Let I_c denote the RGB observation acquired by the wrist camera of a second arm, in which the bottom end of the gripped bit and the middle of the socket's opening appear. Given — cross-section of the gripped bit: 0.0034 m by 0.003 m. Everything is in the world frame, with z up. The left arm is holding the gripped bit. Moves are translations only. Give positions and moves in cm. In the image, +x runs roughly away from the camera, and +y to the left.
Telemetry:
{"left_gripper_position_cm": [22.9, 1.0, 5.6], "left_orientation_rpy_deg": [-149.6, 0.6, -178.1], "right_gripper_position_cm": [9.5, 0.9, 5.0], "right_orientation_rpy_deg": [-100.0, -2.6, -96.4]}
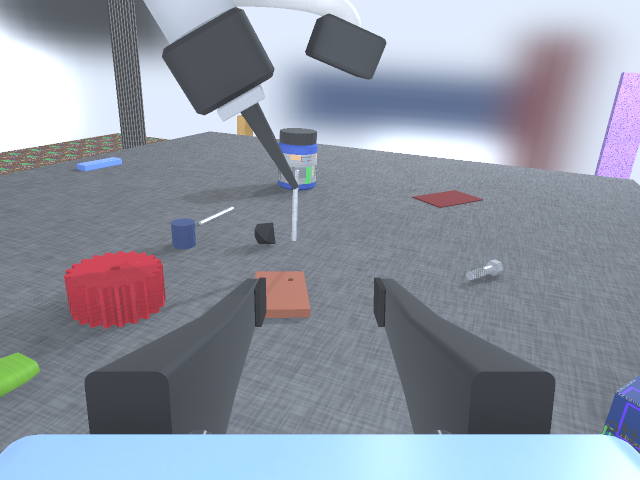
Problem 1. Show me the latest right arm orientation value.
[-100.0, -2.6, -96.4]

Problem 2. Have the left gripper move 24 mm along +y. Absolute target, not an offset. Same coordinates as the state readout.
[22.9, 3.4, 5.6]
